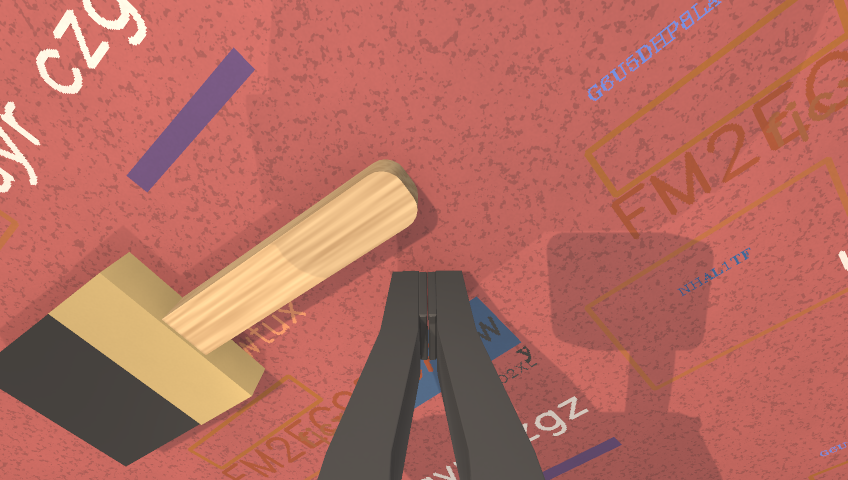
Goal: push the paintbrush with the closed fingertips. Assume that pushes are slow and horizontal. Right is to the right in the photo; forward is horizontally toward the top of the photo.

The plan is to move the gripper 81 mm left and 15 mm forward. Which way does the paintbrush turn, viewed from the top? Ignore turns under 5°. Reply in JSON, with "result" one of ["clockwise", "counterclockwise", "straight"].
{"result": "counterclockwise"}
